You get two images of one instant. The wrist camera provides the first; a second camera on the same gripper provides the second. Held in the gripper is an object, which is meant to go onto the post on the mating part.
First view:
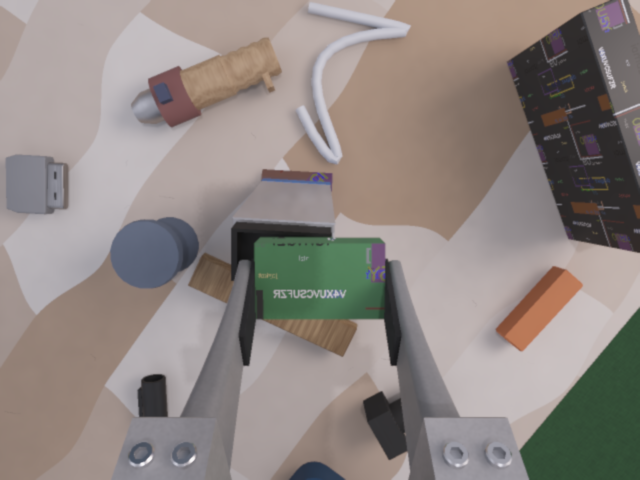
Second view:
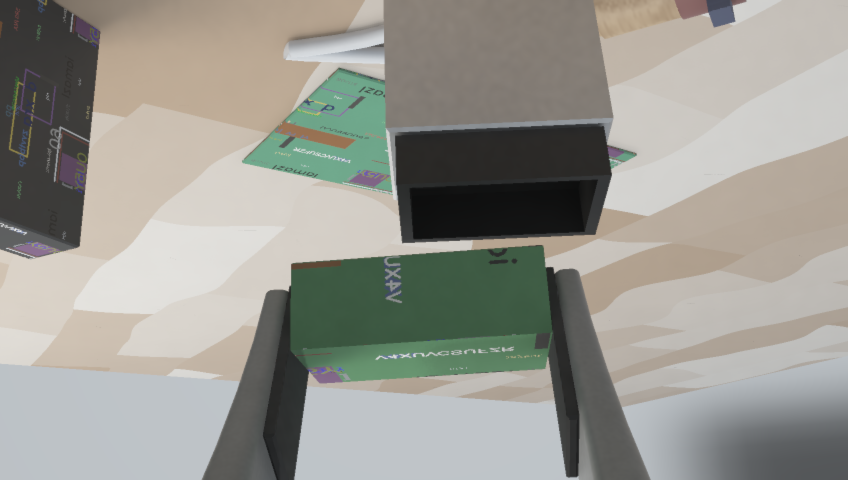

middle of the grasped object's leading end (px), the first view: x=320, y=272
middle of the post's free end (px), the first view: x=280, y=257
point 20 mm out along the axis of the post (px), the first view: x=275, y=276
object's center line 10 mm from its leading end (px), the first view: x=319, y=278
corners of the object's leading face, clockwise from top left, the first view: x=260, y=237, x=379, y=237, x=378, y=306, x=261, y=306
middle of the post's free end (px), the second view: x=501, y=211
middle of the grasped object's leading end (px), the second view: x=422, y=277
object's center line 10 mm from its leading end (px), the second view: x=425, y=333
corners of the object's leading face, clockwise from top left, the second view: x=291, y=262, x=543, y=244, x=537, y=291, x=319, y=306
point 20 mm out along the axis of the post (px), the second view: x=510, y=310
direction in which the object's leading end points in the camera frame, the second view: [-0.05, -0.93, 0.37]
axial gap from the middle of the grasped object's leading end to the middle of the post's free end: 13.0 mm
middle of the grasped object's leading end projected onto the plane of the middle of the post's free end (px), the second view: x=419, y=214
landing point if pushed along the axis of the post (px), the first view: x=320, y=260

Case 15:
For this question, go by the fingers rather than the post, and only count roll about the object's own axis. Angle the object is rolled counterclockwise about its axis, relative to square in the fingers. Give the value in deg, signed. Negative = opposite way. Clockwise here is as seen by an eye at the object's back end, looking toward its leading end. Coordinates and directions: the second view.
0.0

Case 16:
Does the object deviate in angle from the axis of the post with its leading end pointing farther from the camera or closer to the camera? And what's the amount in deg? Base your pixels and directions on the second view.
closer, 8.0°

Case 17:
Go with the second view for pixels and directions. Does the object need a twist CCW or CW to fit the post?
It needs a 3.4° twist CW.

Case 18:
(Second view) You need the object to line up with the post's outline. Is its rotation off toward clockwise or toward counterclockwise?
It's off toward counterclockwise.

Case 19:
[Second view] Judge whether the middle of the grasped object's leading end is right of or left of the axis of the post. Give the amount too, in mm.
left, 14.8 mm

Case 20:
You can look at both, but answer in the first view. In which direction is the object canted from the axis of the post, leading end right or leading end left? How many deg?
right, 1.1°

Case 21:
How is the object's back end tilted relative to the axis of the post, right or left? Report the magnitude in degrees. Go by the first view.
left, 1.1°
